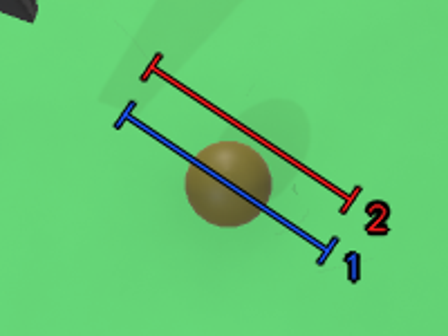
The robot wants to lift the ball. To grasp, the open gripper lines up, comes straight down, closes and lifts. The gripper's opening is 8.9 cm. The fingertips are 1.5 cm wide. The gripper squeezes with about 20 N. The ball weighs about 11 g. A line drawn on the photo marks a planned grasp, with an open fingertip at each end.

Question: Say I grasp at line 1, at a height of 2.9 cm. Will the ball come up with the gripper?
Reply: No
